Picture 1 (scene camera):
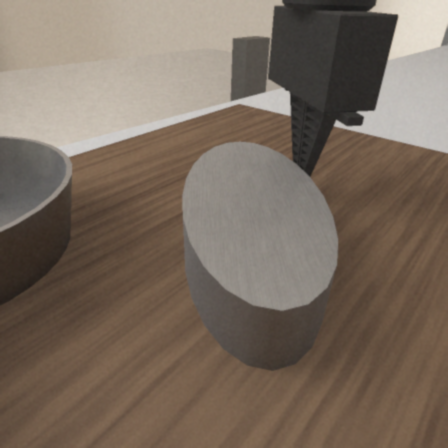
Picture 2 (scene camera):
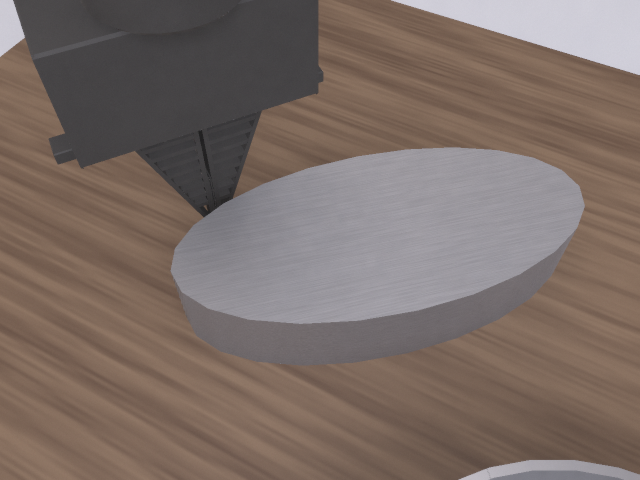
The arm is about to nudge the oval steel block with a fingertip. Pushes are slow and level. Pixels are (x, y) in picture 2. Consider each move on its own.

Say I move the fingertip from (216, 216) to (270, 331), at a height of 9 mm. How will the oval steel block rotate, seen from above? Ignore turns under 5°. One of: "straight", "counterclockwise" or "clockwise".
counterclockwise

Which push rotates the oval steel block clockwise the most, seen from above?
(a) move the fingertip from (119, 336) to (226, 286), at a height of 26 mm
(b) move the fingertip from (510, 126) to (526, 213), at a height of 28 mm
(b)
